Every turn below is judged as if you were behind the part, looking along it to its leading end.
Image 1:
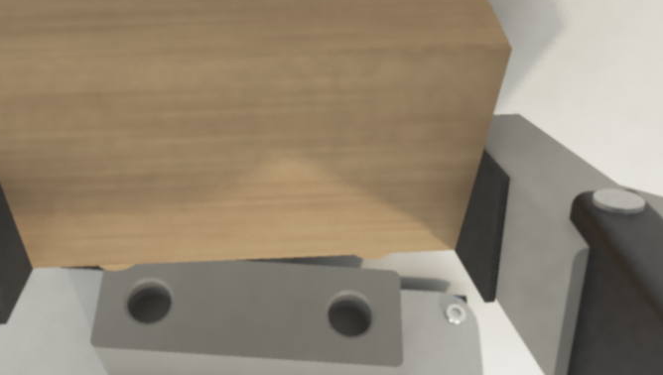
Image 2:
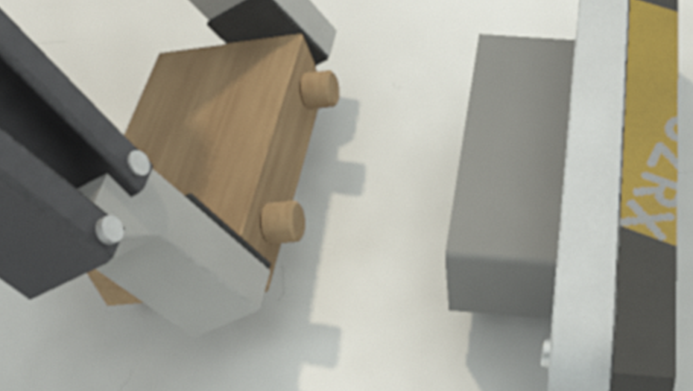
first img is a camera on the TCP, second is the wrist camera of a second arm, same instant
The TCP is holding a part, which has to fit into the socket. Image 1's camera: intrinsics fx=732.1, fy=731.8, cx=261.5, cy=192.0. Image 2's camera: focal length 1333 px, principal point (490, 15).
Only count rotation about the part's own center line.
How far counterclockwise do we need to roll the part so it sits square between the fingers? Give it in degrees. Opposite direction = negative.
0
